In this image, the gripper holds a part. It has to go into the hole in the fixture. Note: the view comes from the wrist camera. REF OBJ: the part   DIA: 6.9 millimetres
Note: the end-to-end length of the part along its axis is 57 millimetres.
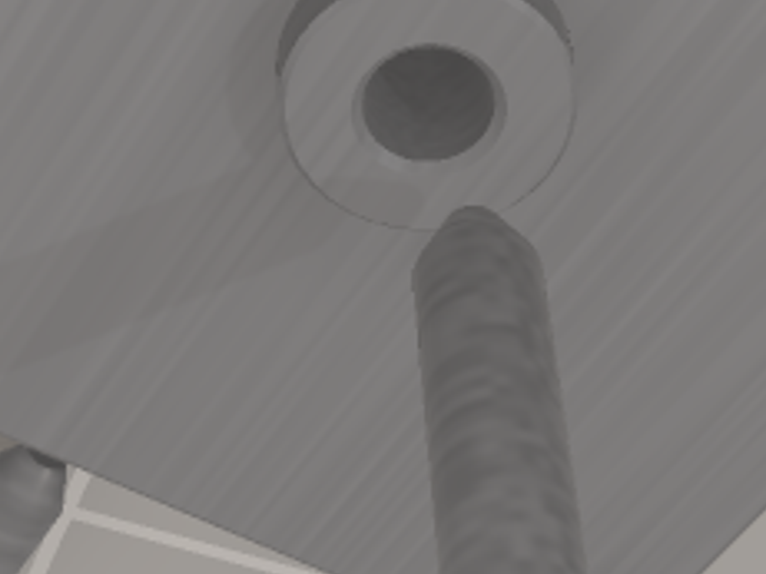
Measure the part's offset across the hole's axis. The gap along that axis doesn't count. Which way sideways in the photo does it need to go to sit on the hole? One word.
left
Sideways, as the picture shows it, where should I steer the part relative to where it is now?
Further left
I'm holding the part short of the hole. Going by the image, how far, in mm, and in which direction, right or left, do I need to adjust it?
1.6 mm, left
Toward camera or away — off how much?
4.5 mm away from the camera.
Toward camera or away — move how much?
4.5 mm toward the camera.
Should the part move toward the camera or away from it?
toward
